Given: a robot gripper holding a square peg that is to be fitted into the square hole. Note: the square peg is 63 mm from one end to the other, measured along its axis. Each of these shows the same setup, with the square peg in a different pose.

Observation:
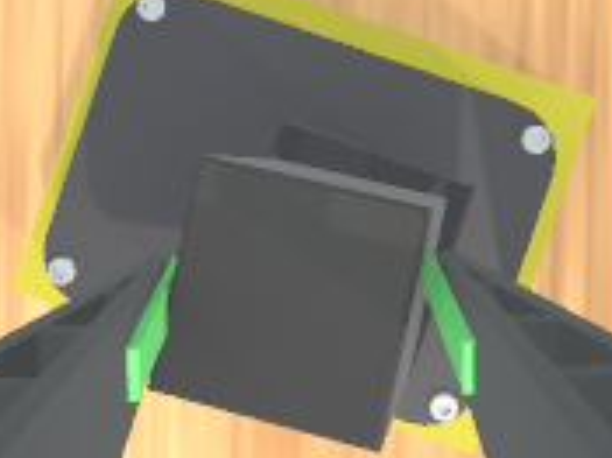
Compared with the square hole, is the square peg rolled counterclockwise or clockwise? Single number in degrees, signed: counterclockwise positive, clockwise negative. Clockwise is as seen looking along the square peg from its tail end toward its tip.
6.7
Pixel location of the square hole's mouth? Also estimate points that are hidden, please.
(346, 246)

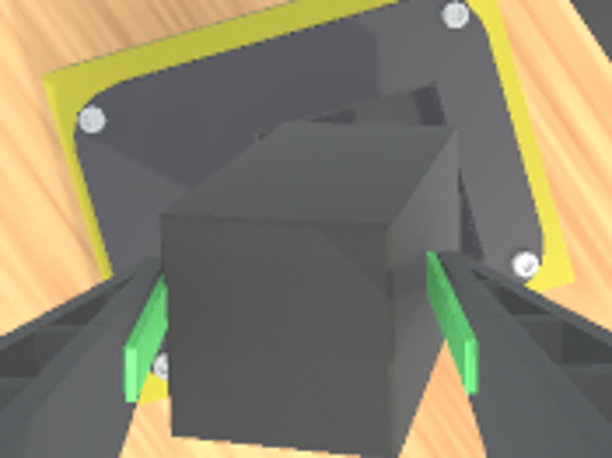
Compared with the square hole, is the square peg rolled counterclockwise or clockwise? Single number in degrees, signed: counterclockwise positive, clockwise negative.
-14.8
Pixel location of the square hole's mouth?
(369, 196)

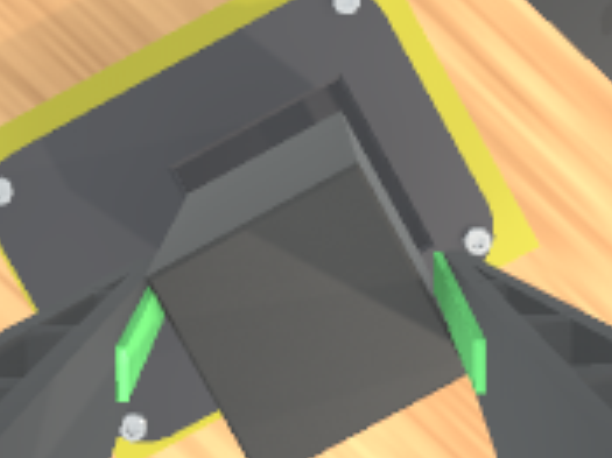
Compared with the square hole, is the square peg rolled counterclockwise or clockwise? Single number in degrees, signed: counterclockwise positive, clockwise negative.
0.0
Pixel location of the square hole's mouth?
(301, 206)

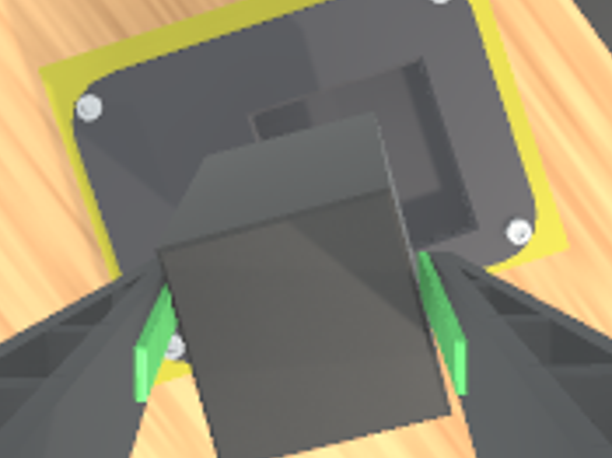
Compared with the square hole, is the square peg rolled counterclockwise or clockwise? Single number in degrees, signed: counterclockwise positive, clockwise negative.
-3.2
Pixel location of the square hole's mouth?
(363, 171)

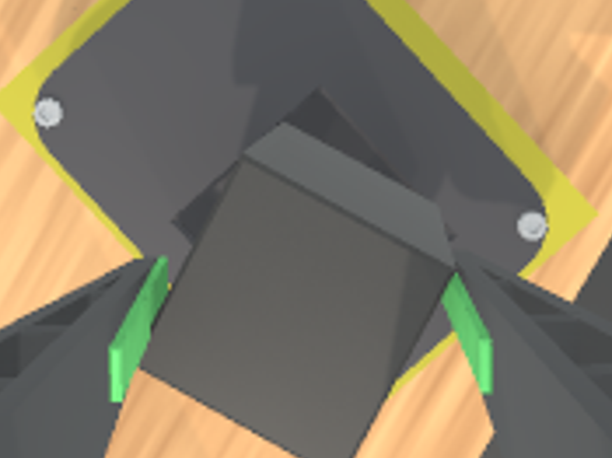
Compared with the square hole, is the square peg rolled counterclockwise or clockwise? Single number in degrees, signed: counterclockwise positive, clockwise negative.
19.7
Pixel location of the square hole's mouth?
(313, 228)

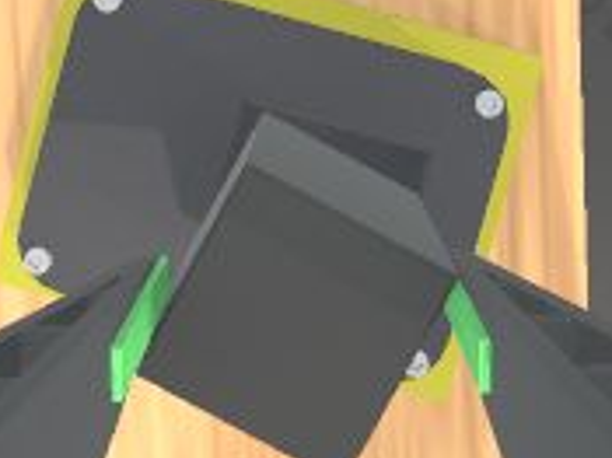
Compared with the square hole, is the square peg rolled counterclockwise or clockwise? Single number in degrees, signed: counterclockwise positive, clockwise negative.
-13.2
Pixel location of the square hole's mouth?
(313, 218)
